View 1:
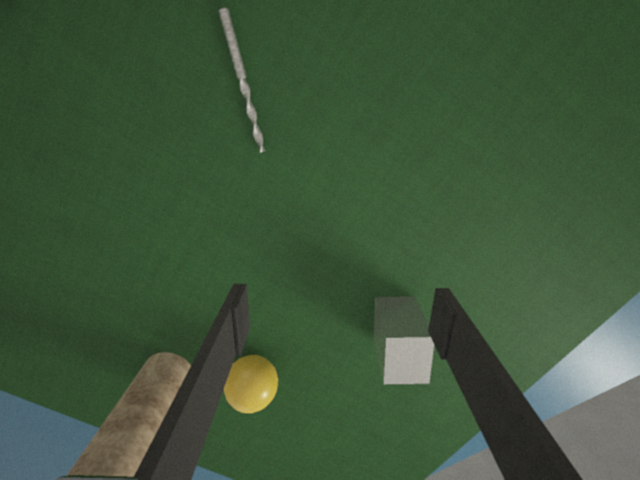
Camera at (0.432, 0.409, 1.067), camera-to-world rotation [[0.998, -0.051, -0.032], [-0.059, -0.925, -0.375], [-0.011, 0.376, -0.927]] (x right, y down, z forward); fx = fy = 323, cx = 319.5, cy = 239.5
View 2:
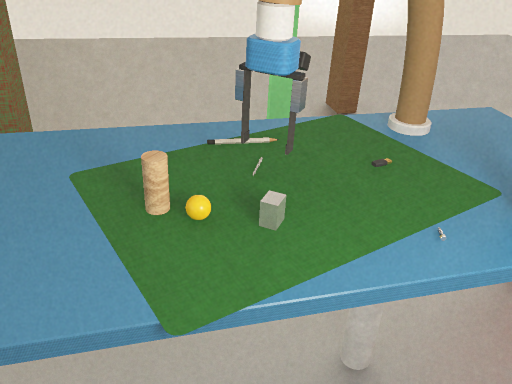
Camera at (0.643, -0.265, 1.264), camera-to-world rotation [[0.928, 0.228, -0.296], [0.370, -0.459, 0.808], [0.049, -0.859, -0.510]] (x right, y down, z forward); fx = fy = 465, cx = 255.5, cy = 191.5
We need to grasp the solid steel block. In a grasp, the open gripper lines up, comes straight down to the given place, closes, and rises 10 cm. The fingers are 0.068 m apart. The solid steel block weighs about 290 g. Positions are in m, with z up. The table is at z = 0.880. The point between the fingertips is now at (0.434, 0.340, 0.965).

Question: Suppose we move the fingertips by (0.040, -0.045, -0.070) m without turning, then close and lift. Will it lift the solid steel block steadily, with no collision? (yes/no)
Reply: yes
